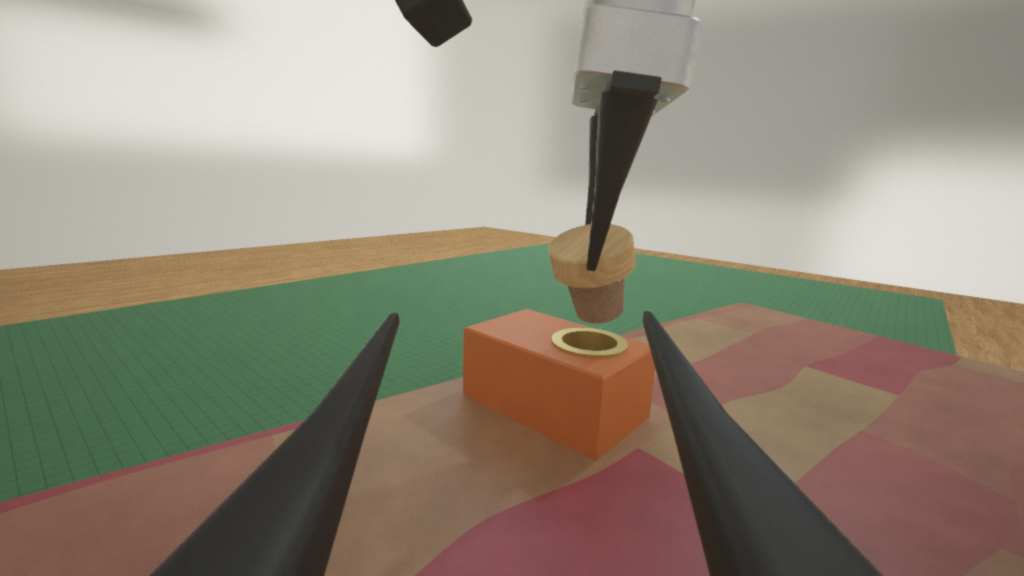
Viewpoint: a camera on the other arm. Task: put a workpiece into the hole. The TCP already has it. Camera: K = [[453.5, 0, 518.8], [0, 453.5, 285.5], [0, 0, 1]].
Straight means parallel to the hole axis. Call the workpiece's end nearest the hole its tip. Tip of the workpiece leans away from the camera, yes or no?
Yes
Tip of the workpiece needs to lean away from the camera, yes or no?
No
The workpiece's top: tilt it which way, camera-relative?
Away from the camera.
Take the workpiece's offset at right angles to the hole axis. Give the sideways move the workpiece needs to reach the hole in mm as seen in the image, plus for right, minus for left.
-4.2 mm
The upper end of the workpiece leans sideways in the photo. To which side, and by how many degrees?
Left, 11°
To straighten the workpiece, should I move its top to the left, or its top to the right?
Top to the right
